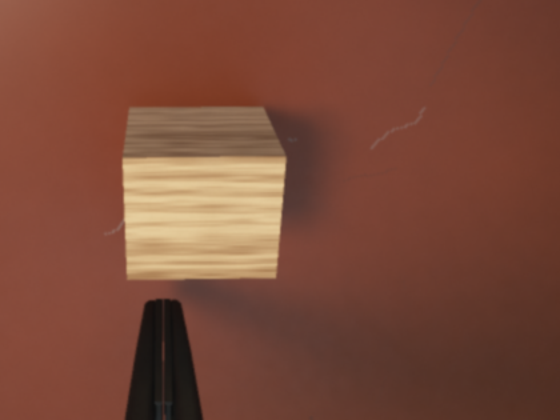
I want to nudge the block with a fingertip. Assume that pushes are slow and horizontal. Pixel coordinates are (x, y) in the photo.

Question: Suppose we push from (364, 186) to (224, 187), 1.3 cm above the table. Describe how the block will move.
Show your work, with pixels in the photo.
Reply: In the photo, it goes mostly left.
The center of mass is at (198, 188).
The push's line passes through the center of mass.
Pushing left, through the center of mass, slides it with almost no turn.
Answer: It slides along with almost no turn.
